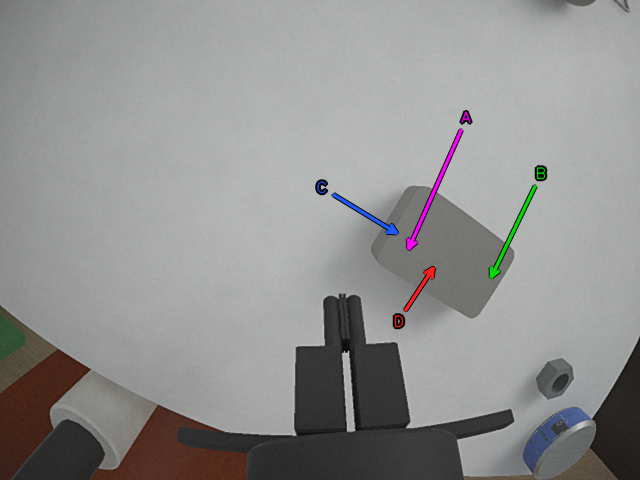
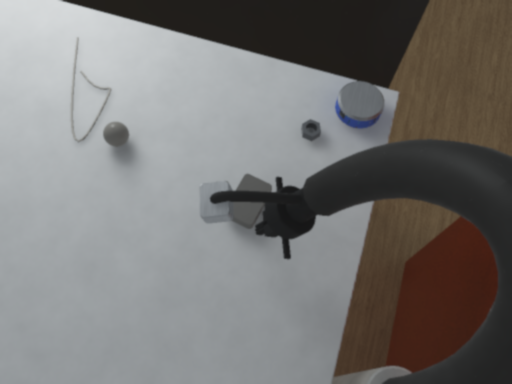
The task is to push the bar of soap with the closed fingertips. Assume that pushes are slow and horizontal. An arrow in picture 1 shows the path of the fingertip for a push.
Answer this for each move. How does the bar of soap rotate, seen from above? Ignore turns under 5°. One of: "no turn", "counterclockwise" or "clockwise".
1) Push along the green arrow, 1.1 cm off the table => clockwise
